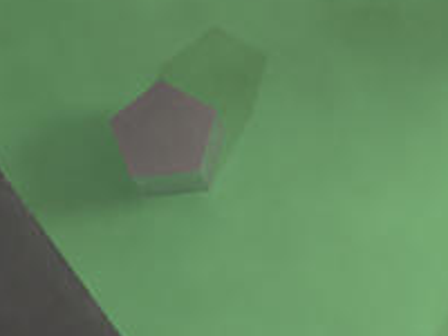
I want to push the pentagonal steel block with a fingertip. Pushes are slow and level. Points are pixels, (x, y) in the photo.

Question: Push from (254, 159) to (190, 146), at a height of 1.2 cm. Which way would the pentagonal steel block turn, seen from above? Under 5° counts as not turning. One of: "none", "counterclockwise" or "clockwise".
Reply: none
